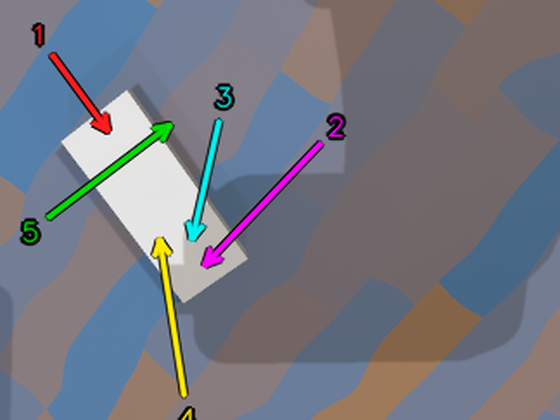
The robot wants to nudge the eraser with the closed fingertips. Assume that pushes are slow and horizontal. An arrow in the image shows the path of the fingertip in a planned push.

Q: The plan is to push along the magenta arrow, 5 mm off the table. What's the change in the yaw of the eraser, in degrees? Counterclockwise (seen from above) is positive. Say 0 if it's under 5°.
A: -30
